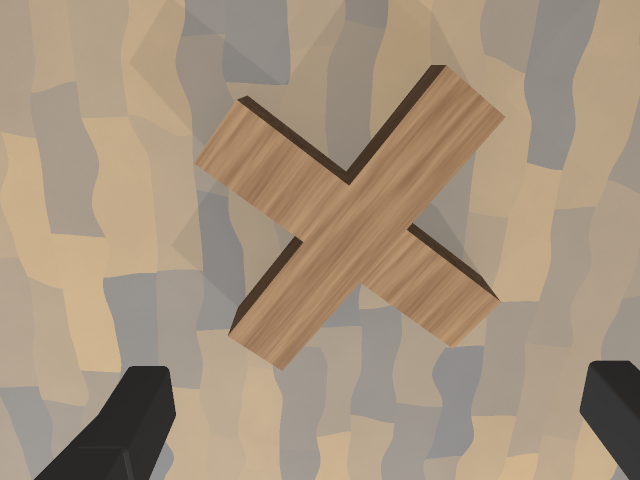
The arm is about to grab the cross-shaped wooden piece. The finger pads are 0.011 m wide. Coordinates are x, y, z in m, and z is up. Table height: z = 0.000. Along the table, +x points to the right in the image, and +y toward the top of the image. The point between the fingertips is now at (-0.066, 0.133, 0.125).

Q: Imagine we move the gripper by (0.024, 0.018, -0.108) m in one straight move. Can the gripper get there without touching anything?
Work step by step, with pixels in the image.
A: Path of the gripper's tip: (376, 389) to (409, 184)
Height above the table: 0.125 m to 0.017 m
After 0.103 m, a finger hits the cross-shaped wooden piece at (298, 209).
Answer: No.
